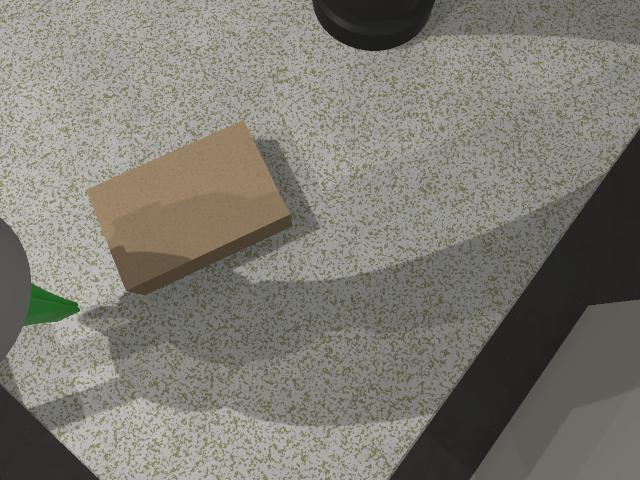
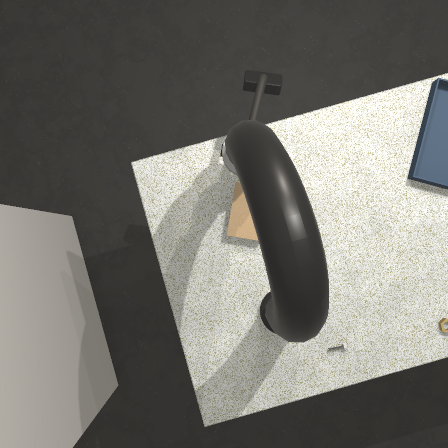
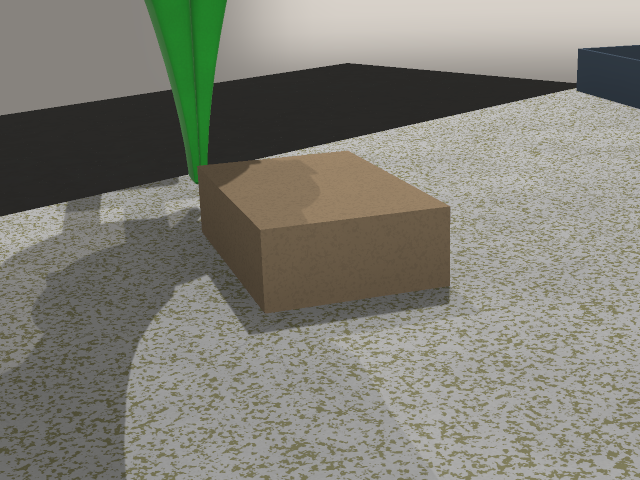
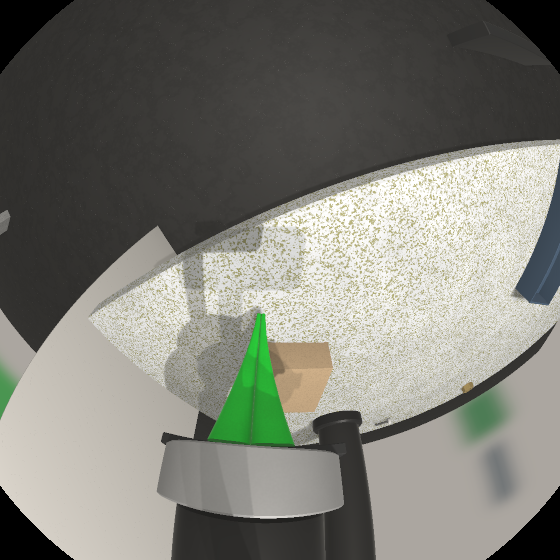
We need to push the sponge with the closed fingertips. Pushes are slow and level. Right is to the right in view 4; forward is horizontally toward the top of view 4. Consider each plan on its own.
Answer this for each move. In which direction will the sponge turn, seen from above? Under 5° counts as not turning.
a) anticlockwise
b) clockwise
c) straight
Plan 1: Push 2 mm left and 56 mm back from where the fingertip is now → a
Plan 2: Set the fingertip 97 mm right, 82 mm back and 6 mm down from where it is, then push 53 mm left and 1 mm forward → a
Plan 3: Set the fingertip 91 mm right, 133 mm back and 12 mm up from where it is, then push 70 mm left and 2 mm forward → b
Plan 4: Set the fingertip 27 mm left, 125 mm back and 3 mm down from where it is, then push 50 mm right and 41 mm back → a
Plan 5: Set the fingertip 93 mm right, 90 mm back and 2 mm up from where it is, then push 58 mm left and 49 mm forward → a
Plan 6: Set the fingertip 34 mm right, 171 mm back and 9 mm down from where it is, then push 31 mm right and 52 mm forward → a
